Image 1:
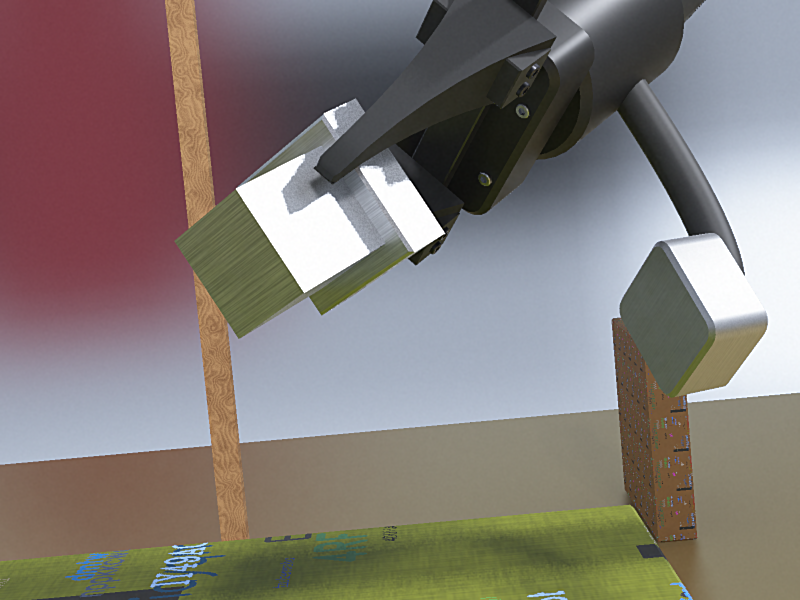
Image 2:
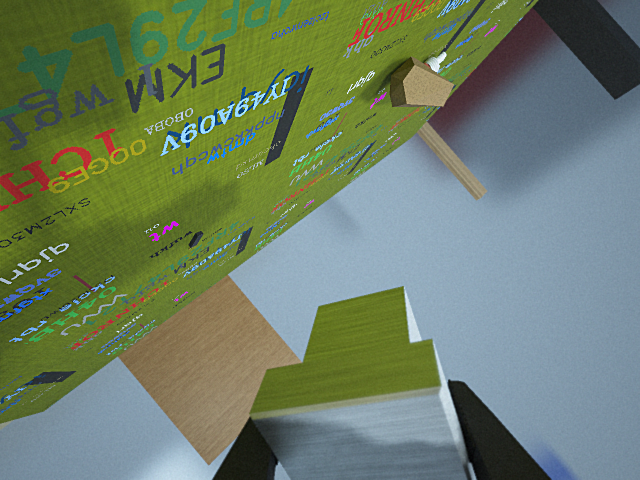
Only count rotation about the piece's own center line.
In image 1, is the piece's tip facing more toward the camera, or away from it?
Toward
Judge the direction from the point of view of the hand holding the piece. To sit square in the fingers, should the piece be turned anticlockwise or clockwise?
Clockwise
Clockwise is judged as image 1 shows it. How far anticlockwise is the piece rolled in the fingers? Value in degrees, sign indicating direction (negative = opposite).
-18
